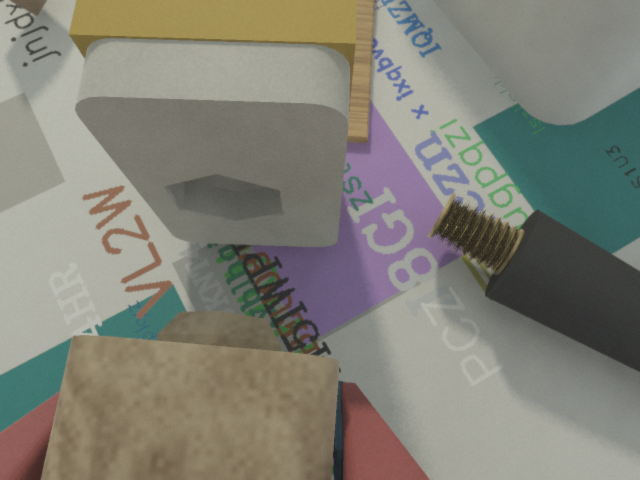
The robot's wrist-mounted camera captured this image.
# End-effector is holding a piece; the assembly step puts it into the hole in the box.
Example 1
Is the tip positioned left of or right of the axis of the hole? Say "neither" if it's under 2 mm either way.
right
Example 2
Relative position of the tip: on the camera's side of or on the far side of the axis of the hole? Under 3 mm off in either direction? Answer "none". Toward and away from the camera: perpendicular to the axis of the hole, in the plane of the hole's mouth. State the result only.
none
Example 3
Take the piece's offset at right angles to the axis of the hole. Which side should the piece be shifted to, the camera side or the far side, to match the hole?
The far side, 2 mm.
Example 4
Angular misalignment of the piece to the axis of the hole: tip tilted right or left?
right
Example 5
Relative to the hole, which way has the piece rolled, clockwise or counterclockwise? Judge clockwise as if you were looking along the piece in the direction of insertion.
clockwise
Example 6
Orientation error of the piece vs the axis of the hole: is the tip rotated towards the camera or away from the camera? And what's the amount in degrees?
1° towards
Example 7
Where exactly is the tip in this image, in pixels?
[227, 319]
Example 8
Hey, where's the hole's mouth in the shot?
[227, 201]
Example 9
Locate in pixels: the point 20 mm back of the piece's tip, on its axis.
[214, 409]
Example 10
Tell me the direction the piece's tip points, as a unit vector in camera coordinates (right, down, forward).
[0.08, -0.95, 0.31]
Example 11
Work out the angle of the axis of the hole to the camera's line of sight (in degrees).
68
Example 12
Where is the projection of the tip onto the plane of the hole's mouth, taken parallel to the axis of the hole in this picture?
[238, 199]
